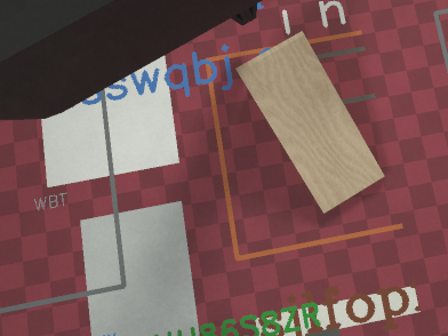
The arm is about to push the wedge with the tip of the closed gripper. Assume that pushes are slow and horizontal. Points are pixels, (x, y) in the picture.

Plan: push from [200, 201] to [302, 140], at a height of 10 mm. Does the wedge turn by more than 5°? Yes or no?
Yes

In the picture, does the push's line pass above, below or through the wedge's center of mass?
Below it

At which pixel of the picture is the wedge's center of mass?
[303, 110]
